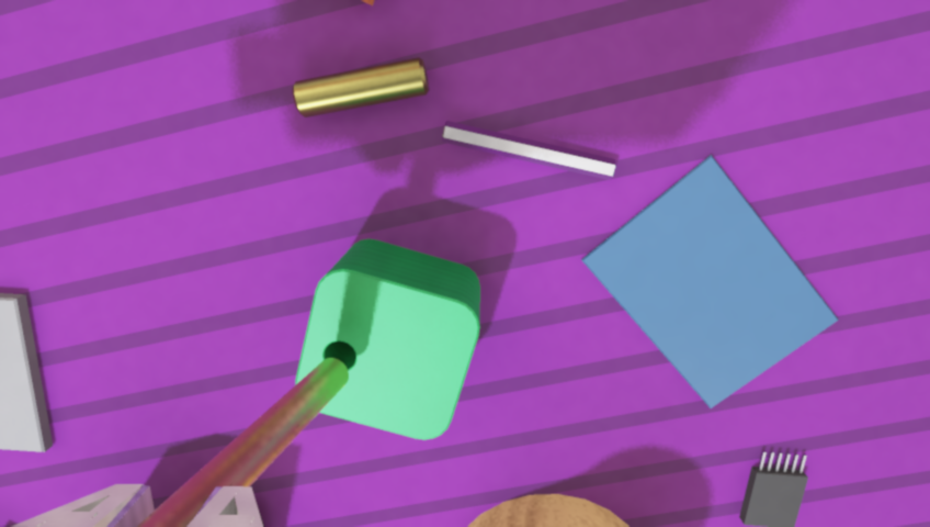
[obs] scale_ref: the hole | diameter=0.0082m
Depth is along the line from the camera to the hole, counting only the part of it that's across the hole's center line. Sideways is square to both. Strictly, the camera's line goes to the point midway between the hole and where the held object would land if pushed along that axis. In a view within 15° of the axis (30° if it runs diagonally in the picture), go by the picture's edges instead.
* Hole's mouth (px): (339, 356)
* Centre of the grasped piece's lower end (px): (333, 373)
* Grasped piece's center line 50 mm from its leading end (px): (183, 518)
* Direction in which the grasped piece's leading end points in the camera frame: [0.24, -0.26, 0.94]
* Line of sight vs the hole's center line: 29°
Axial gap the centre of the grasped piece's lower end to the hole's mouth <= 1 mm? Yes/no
No
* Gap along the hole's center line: 8.7 mm
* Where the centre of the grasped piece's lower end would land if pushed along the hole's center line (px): (342, 357)
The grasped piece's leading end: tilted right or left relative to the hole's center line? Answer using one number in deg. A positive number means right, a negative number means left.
10
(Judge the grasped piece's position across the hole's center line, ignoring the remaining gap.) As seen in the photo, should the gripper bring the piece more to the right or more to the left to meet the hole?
It should bring it more to the left.
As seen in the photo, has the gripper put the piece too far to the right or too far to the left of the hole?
It has put it too far to the right.
